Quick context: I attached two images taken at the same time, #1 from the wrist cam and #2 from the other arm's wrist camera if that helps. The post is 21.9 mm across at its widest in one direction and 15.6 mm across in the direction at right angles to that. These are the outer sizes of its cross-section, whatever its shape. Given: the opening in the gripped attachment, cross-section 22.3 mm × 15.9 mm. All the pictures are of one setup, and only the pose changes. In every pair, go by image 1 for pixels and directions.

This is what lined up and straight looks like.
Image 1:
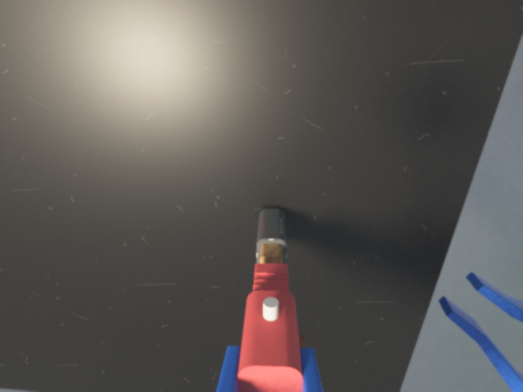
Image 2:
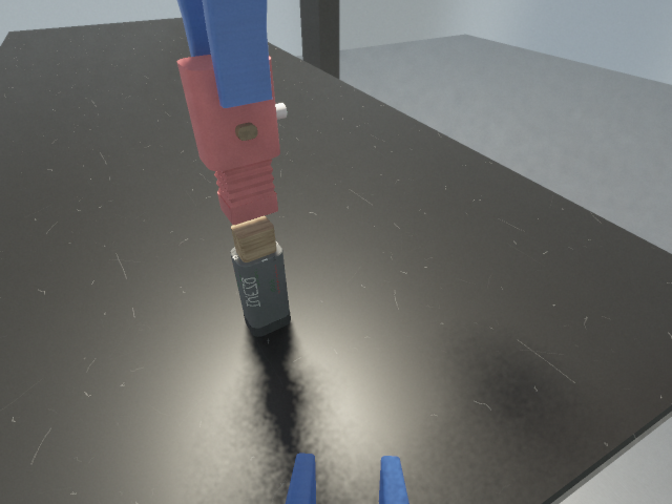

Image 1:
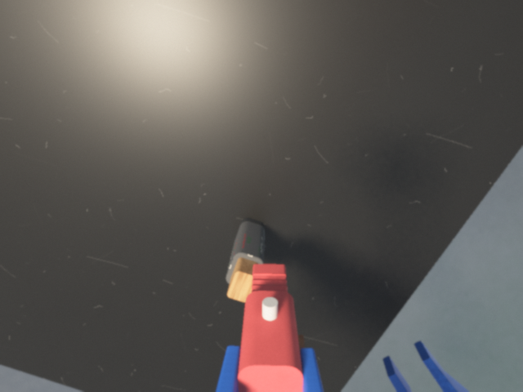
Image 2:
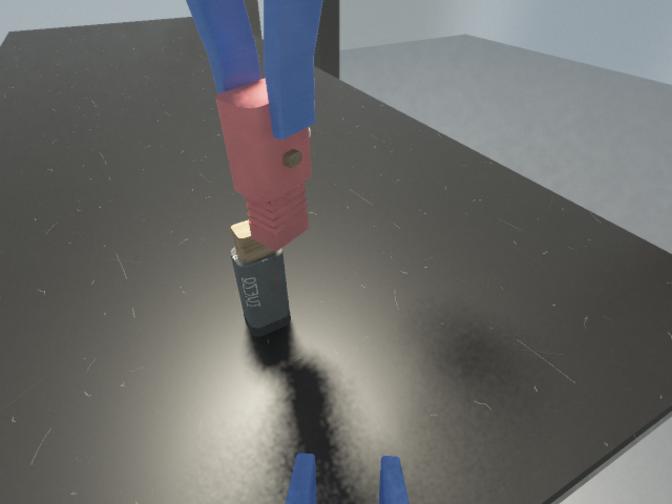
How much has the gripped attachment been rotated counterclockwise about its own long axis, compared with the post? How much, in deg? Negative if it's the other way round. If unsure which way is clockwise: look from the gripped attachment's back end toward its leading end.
20
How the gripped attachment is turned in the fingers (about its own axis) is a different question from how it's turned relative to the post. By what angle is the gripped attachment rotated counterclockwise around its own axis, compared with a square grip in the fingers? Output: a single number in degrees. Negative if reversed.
0
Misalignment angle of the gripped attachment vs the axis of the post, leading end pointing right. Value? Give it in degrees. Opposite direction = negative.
-1
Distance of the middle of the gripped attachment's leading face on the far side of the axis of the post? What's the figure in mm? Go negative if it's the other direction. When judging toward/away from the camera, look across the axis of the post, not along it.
-6
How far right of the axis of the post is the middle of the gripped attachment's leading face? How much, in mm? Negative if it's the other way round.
17

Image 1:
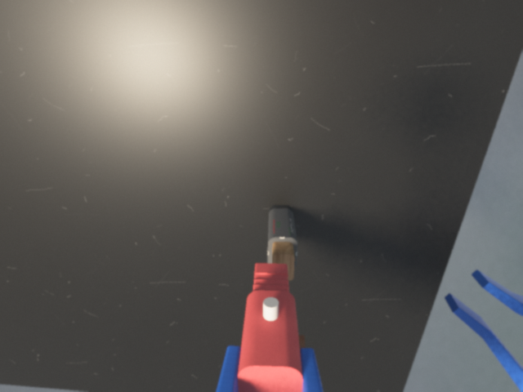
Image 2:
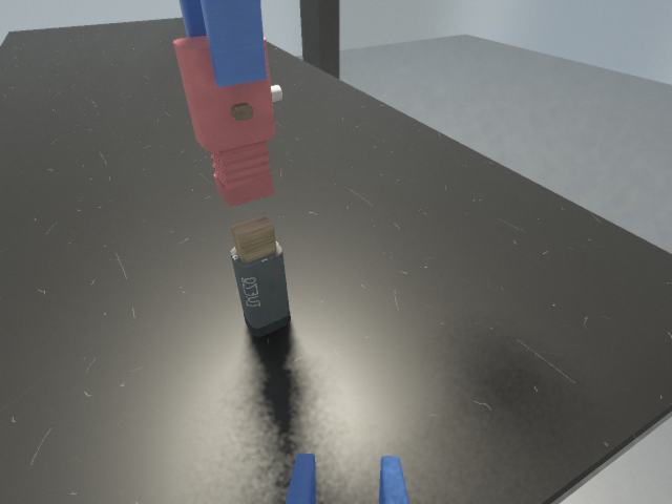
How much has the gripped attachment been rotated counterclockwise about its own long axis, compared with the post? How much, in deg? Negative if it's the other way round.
0
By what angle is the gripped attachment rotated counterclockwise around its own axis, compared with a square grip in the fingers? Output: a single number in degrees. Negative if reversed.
0
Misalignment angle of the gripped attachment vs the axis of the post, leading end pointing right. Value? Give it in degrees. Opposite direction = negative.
0
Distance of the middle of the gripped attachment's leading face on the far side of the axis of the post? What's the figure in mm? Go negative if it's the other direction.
-2
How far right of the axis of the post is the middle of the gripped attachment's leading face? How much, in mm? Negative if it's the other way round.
-8

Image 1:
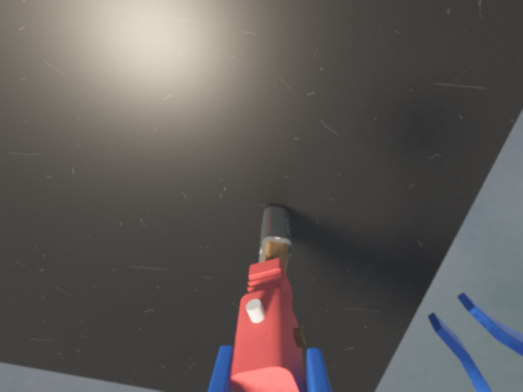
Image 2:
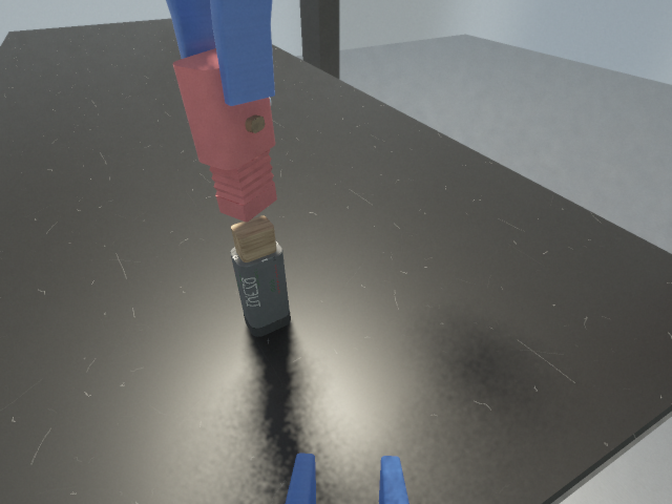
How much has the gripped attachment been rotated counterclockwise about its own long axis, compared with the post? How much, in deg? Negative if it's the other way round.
26
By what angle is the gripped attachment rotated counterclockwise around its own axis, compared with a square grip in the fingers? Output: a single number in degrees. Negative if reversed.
18
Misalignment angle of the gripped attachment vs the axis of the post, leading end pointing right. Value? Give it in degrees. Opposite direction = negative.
0
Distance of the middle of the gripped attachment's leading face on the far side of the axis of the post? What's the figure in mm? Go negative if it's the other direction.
-2
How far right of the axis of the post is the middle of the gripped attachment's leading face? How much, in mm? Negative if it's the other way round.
-3
